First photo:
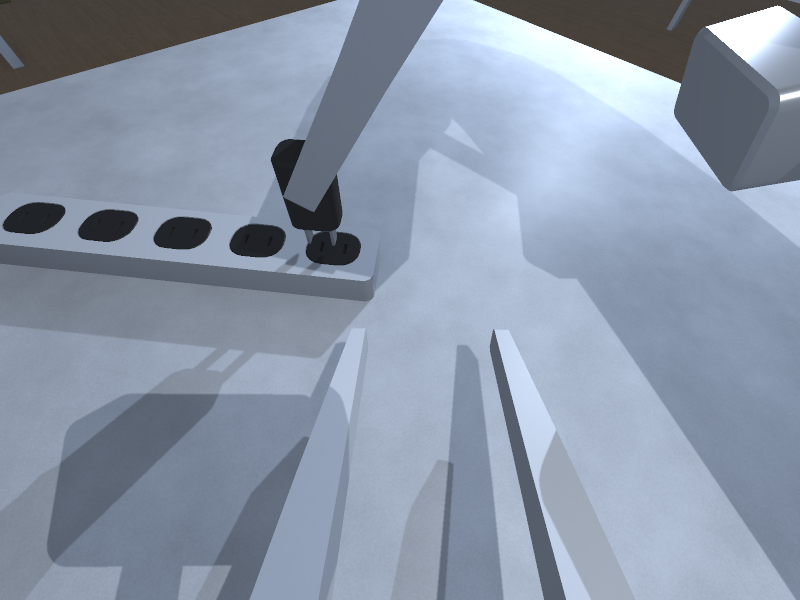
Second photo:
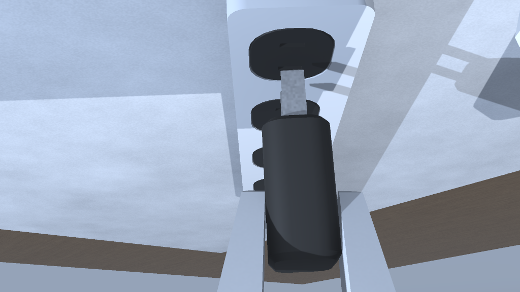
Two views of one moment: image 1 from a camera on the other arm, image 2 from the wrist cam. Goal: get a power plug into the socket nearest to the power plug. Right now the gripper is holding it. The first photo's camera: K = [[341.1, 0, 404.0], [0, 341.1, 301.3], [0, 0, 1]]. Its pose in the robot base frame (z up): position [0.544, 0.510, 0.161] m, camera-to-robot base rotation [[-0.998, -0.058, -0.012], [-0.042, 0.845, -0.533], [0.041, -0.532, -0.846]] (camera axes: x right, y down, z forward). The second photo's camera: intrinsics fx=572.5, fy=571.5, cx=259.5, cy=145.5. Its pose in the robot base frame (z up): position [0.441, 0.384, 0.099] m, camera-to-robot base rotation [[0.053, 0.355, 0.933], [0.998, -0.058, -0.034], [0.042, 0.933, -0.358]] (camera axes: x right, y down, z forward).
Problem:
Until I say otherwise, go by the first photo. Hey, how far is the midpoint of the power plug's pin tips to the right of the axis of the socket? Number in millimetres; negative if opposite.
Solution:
-4.6
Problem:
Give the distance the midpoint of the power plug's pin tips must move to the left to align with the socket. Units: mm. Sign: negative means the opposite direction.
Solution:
-4.6
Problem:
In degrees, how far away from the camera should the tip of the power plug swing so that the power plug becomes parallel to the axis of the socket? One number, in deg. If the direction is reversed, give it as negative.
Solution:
0.0
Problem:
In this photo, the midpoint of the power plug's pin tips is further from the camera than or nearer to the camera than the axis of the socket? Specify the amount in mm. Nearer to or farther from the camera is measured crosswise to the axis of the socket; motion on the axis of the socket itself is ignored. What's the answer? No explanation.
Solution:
1.8 mm further
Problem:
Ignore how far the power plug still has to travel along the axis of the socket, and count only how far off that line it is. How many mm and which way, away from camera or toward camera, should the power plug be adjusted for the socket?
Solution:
1.8 mm toward the camera.
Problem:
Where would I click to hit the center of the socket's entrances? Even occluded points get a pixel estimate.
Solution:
[333, 247]
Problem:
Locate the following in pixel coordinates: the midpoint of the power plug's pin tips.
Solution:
[322, 240]
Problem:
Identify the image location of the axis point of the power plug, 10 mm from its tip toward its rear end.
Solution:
[319, 226]
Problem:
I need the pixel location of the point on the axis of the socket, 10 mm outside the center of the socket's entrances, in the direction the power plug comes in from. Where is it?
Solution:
[330, 234]
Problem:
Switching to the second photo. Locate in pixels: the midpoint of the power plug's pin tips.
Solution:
[291, 81]
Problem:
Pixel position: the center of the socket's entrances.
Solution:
[291, 56]
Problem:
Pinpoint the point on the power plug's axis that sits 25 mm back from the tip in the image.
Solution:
[297, 164]
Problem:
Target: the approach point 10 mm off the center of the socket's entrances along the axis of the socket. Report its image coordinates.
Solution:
[293, 89]
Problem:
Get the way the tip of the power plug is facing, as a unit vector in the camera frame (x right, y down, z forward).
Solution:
[-0.04, -0.93, 0.36]
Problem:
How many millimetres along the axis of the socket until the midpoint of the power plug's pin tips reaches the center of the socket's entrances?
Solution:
5.0 mm
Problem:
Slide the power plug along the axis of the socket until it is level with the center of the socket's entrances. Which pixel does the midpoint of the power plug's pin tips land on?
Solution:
[290, 65]
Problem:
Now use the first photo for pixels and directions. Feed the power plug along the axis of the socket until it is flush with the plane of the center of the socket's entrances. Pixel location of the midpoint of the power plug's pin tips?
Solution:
[324, 246]
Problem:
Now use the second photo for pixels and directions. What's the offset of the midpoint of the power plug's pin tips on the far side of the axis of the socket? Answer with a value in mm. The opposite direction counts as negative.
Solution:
4.9
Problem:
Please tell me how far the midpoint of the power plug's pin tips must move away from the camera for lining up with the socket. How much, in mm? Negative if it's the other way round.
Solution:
-4.9
